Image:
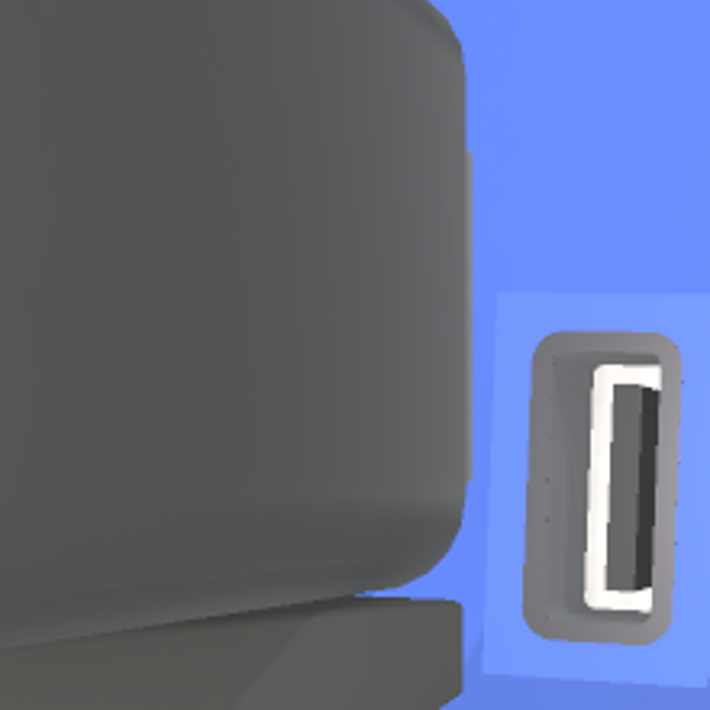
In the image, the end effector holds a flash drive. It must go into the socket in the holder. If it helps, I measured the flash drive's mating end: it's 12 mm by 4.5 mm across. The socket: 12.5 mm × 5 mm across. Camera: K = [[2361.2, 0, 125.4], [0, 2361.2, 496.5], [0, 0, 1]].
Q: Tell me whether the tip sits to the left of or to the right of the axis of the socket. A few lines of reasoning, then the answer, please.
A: Tip at [412, 318], socket at [601, 487]
Gap along the axis ≈ 26.4 mm
Pushed straight in, it lands at [543, 358]
Its miss has a component of 58.4 px left
Scale that way ≈ 21.65 px/mm
Offset = 58.4 / 21.65 = 2.7 mm
So: left
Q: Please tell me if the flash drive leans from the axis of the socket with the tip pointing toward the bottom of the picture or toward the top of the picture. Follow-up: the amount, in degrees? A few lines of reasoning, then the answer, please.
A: Tip at [412, 318]
30 mm back along its center line: [125, 230]
If it were straight, that would be at [125, 230]
The difference has a component of 0.0 px toward the bottom of the picture
At about 41.4 px/mm, that's 0.0 / 41.4 = 0.0 mm
Its back end leans asin(0.0 / 30) = 0° that way
So: 0 degrees
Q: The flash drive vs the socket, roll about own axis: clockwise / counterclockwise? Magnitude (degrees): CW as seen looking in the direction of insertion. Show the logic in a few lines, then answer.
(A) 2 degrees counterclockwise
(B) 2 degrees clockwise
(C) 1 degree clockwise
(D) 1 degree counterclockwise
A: Across its tip, its midline runs from [412, 485] to [412, 152]
Matched to the socket, that would run from [405, 484] to [418, 152]
So it's rolled about 2° counterclockwise
So: A
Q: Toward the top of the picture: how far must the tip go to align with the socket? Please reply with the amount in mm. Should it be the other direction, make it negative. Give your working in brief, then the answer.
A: Tip at [412, 318], socket at [601, 487]
Gap along the axis ≈ 26.4 mm
Pushed straight in, it lands at [543, 358]
Its miss has a component of 129.0 px toward the top of the picture
Scale that way ≈ 21.57 px/mm
Offset = 129.0 / 21.57 = 6.0 mm
So: -6.0
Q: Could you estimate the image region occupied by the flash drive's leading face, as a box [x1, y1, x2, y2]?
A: [351, 149, 473, 485]
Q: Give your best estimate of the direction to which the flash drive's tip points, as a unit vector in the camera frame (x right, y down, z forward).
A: [0.34, 0.00, 0.94]
